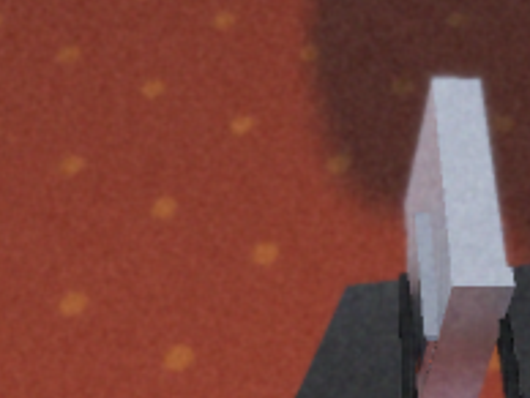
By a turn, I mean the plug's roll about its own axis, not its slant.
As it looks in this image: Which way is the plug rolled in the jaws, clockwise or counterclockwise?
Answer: Clockwise
